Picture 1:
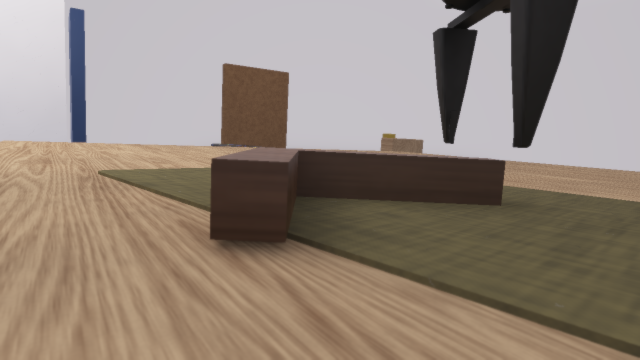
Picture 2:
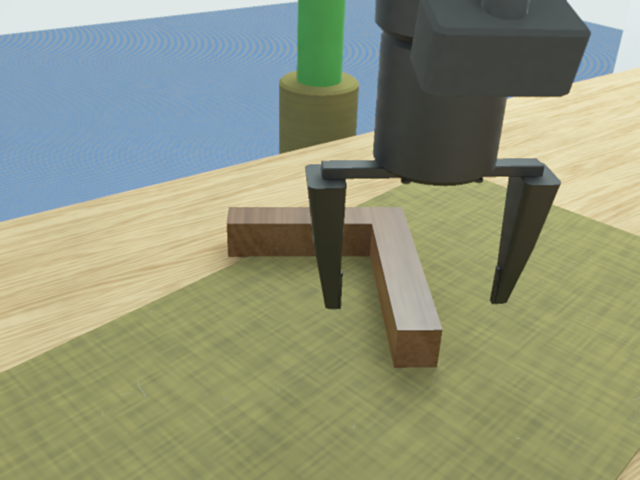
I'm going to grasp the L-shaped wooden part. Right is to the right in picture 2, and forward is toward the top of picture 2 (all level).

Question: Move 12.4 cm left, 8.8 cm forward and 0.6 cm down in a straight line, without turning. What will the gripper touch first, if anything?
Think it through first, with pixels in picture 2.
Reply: Path of the gripper's tip: (416, 304) to (210, 229)
Height above the table: 3.4 cm to 2.8 cm
Nothing is in the way.
Answer: Nothing
